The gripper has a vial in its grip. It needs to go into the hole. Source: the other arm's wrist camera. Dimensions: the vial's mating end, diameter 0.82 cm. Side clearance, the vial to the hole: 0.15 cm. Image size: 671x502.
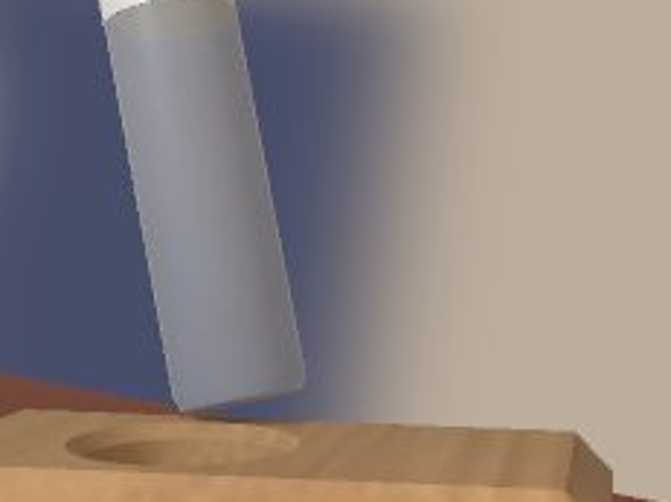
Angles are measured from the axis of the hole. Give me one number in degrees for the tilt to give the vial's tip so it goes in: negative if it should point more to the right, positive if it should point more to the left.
+11°

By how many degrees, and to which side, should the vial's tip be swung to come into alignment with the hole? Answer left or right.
11 degrees, left

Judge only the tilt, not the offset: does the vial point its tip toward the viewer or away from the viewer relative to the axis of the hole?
Toward

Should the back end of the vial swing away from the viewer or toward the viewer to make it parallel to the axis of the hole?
Toward

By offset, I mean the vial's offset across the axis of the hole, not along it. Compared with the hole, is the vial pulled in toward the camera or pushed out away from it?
Pushed out

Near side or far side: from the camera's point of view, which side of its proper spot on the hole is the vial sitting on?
Far side

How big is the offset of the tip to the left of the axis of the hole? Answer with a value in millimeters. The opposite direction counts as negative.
-3.3

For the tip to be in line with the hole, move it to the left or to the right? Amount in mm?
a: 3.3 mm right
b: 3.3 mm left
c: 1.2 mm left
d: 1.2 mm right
b

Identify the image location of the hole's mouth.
(184, 442)

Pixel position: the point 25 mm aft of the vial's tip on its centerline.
(170, 15)

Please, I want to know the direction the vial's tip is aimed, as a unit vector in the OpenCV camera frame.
[0.20, 0.98, -0.08]

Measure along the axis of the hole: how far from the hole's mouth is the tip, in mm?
1.1 mm

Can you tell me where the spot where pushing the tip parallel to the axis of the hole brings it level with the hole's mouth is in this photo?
(242, 419)
